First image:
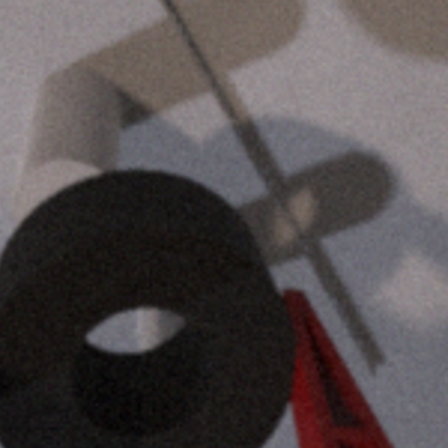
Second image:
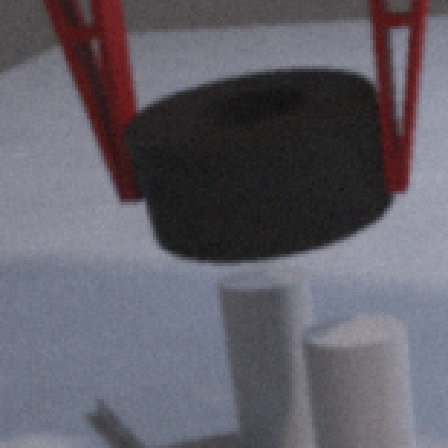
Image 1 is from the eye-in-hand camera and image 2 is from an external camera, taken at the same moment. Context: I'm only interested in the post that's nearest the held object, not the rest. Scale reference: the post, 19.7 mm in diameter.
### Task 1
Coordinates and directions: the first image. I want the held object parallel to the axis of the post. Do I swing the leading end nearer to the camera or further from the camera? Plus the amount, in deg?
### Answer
nearer, 9°
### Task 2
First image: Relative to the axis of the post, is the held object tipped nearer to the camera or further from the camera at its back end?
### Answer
nearer
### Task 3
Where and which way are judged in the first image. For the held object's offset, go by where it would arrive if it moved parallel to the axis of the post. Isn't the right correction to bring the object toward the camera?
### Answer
Yes
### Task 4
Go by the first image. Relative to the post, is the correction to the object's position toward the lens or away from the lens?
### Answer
Toward the lens
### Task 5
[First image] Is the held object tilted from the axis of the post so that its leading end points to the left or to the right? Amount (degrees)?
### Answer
left, 4°
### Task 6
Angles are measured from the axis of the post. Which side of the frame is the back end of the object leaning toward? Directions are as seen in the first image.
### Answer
Right
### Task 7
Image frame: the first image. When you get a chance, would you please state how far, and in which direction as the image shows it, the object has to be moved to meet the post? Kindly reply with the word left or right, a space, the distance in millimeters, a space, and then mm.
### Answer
left 12.1 mm
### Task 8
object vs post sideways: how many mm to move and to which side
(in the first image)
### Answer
12.1 mm, left
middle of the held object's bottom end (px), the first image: [131, 297]
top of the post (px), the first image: [65, 206]
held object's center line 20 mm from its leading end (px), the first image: [142, 372]
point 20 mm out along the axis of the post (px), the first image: [57, 277]
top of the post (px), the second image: [353, 330]
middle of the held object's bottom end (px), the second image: [276, 213]
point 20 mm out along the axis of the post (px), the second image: [342, 227]
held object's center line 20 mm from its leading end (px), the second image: [251, 108]
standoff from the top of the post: 22.7 mm
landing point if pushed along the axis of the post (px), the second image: [291, 331]
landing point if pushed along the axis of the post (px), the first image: [130, 214]
